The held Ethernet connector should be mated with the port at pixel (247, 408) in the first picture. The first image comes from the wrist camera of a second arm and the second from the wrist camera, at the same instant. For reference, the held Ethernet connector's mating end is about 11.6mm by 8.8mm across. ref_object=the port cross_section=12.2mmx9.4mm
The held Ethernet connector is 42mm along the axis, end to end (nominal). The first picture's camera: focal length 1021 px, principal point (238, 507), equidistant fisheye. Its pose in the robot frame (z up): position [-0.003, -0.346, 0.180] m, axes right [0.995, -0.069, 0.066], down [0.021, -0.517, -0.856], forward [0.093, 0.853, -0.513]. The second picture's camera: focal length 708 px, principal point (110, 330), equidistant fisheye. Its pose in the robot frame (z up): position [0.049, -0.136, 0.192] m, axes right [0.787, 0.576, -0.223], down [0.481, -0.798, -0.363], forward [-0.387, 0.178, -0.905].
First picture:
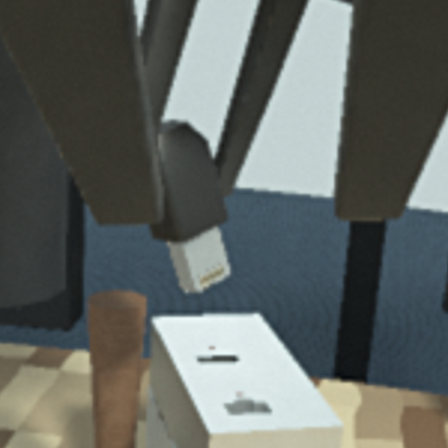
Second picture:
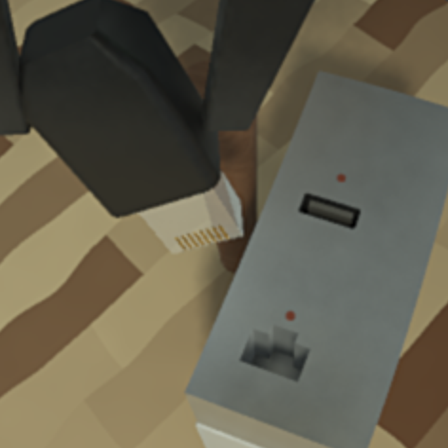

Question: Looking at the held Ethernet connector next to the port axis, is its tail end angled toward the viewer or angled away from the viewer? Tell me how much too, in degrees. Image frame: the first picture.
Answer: Toward, 5°
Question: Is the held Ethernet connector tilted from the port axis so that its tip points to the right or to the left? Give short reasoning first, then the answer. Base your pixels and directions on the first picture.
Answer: Tip at (206, 282)
30 mm back along its center line: (175, 174)
If it were straight, that would be at (212, 168)
The difference has a component of 36.8 px to the left
At about 4.07 px/mm, that's 36.8 / 4.07 = 9.0 mm
Its tail end leans asin(9.0 / 30) = 17° that way, so its tip points to the right
Final answer: Right
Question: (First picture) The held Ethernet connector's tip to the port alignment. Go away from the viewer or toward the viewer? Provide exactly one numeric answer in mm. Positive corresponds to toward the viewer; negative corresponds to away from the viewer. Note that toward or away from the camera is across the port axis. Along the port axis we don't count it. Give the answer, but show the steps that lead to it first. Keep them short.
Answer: The first picture: tip at (206, 282), port at (247, 408)
The second picture: tip at (207, 228), port at (275, 354)
Let g be the gap along the axis, d the offset away from the first picture's camera, and s the offset to the right in the first picture
s ≈ -13.1 mm
In the first picture it looks 31.6 mm out along the axis: 0.9 g + 0.43 d + 0.01 s = 31.6
In the second picture it looks -9.9 mm across the axis (right is positive): 0.61 d + 0.8 s = -9.9
Solving: g = 34.8 mm, d = 1.0 mm
Final answer: 1.0
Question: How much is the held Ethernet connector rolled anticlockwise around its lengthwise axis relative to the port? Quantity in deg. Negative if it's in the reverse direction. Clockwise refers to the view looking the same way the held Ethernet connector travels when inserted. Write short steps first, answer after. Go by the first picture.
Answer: Across its tip, its midline runs from (189, 291) to (223, 272)
Matched to the port, that would run from (184, 289) to (227, 274)
So it's rolled about 26° anticlockwise
Final answer: 26
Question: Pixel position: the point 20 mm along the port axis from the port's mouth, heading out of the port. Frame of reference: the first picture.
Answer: (253, 339)
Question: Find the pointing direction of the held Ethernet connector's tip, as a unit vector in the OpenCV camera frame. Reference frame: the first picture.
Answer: [0.24, 0.79, 0.57]
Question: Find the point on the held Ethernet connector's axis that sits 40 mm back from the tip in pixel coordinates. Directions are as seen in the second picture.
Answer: (70, 42)
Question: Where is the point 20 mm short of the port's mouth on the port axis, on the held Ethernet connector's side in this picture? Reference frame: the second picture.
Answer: (274, 315)
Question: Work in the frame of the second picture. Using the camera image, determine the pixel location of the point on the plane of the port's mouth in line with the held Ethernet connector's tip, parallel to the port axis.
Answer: (224, 314)
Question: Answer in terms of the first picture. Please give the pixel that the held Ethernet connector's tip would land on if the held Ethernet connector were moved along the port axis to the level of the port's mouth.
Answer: (199, 403)
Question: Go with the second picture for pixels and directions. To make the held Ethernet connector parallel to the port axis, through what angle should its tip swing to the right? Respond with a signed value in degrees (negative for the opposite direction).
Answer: -16
